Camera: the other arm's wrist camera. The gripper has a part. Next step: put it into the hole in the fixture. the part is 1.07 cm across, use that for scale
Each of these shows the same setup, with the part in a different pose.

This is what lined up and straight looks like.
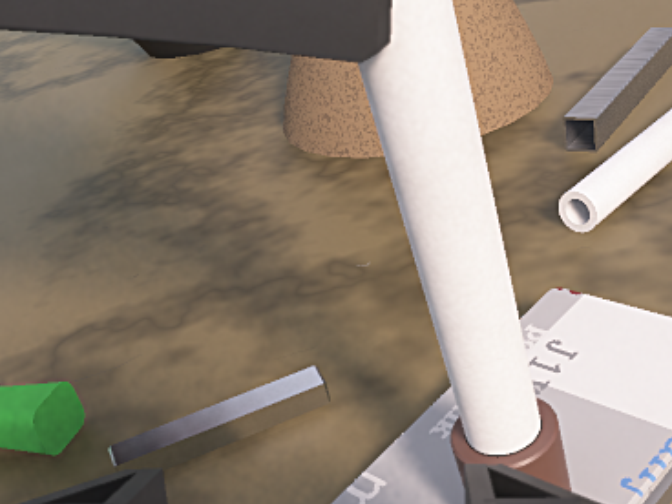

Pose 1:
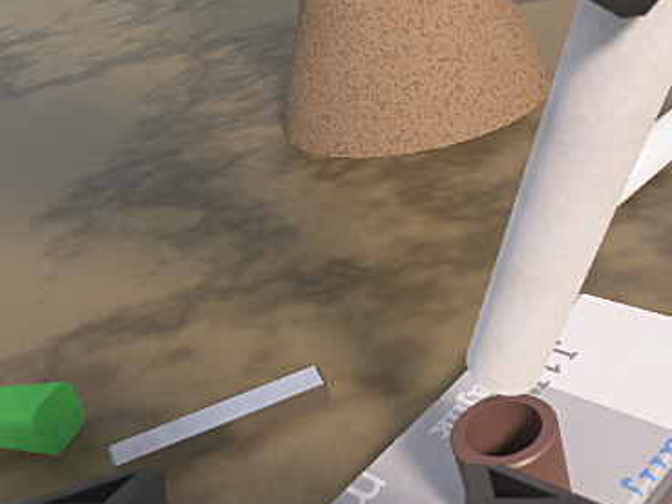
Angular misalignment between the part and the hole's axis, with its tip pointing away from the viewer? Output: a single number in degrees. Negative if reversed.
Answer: 17
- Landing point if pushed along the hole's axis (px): (514, 407)
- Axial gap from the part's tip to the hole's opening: 8.4 mm

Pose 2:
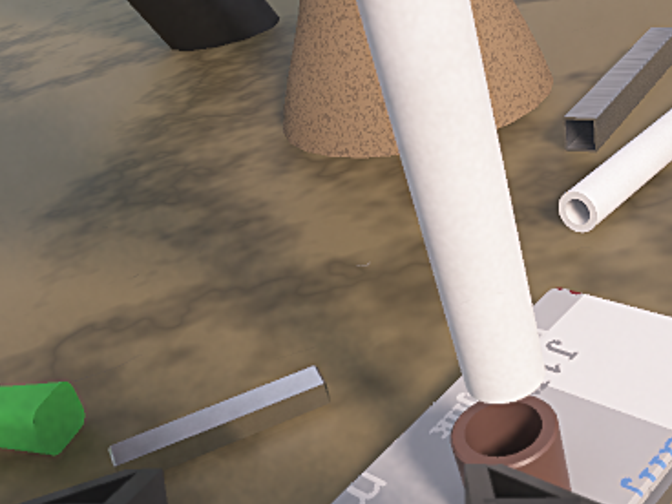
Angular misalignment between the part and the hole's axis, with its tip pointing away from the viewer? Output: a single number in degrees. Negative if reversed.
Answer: -1
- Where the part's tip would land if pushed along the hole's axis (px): (518, 434)
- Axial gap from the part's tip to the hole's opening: 10.8 mm

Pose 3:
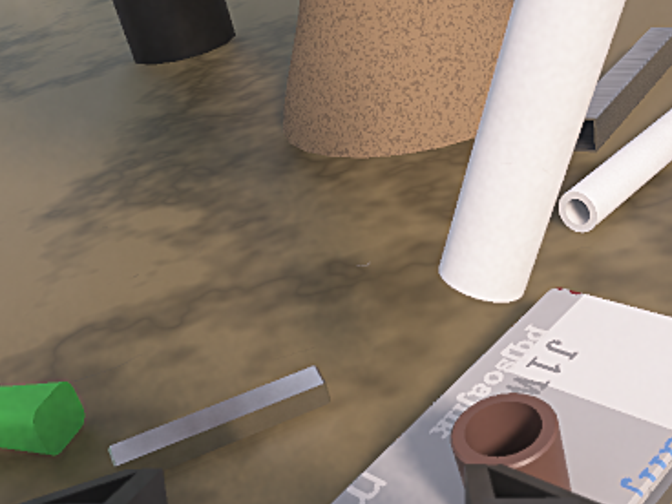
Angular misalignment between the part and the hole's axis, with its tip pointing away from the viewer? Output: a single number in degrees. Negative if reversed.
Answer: -5
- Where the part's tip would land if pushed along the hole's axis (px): (517, 431)
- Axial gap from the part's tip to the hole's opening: 26.1 mm

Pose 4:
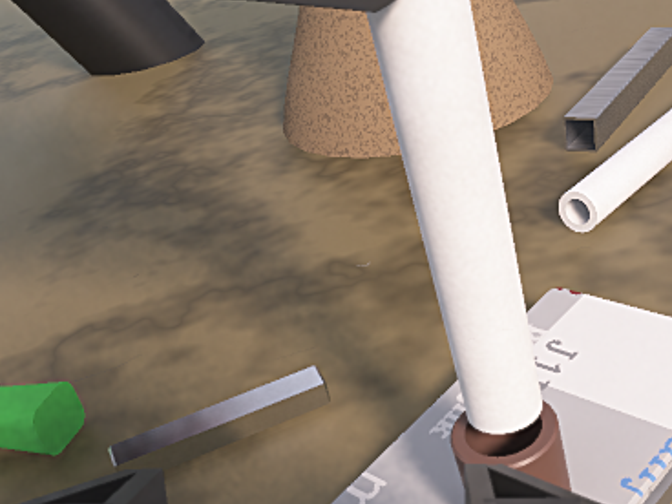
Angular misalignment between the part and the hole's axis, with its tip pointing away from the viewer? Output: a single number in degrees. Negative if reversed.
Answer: -3
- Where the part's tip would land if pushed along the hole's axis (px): (507, 421)
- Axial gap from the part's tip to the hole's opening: 2.5 mm

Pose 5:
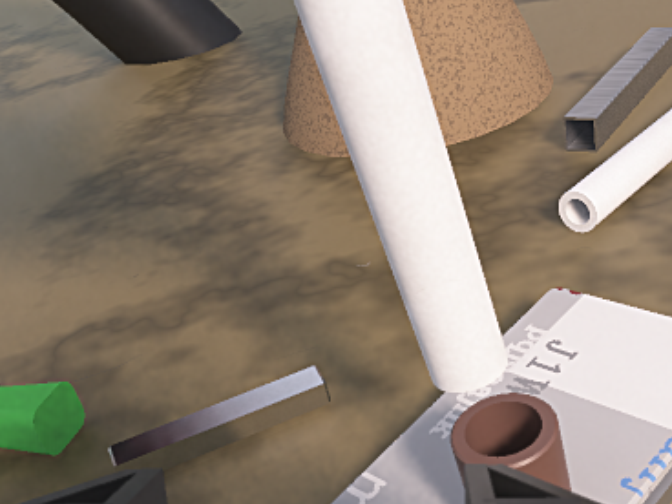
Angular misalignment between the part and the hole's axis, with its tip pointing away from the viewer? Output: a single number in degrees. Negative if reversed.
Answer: -5
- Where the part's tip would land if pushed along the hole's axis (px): (484, 424)
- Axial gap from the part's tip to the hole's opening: 10.8 mm

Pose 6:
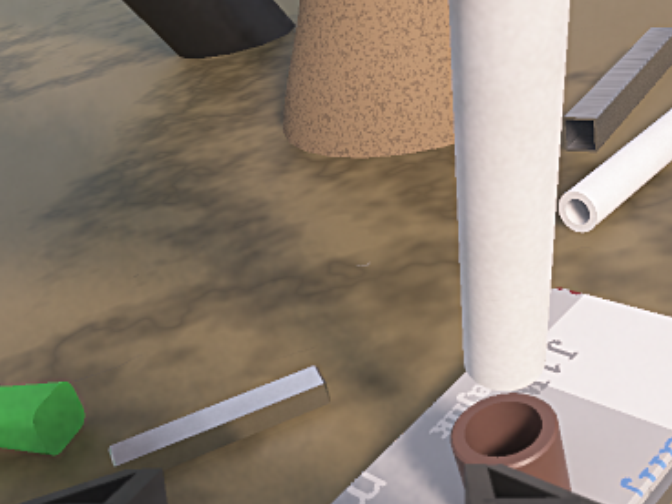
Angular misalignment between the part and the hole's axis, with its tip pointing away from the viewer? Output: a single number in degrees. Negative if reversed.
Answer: 11
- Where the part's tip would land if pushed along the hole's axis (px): (520, 427)
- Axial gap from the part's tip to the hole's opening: 12.5 mm

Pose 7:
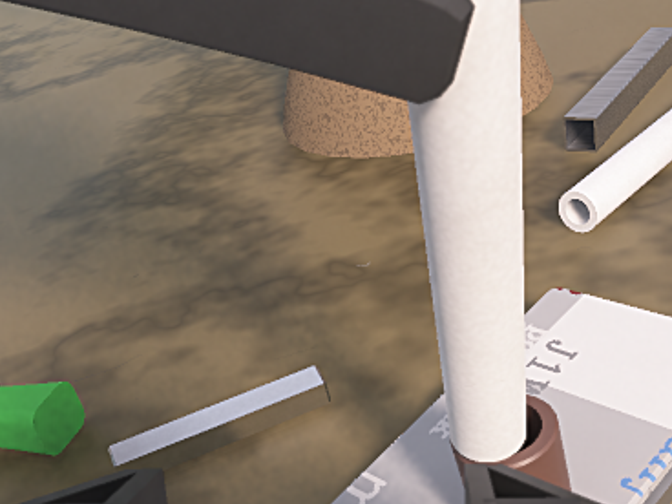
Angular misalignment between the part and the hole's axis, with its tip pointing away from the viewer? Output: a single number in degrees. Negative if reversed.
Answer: 10
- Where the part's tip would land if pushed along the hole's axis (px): (489, 437)
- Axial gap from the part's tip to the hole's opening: 1.3 mm
